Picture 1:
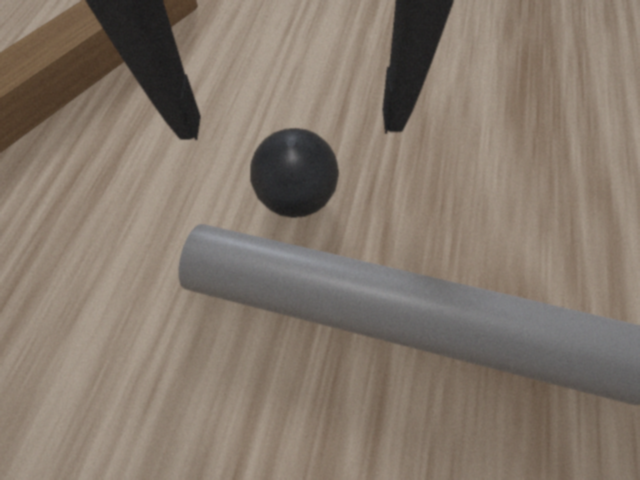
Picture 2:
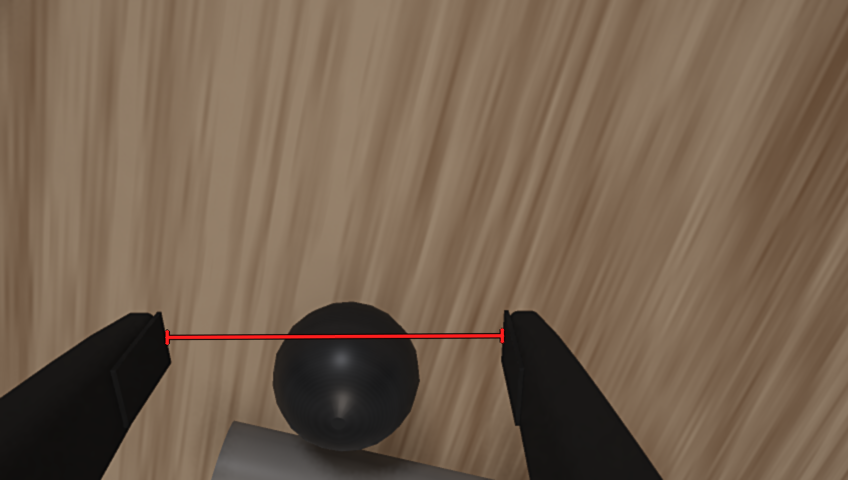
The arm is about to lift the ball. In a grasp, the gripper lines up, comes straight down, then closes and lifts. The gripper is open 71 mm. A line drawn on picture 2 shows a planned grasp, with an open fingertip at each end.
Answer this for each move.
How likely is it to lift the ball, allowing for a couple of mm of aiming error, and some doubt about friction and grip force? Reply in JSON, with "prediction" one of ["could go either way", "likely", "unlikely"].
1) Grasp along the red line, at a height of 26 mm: {"prediction": "unlikely"}
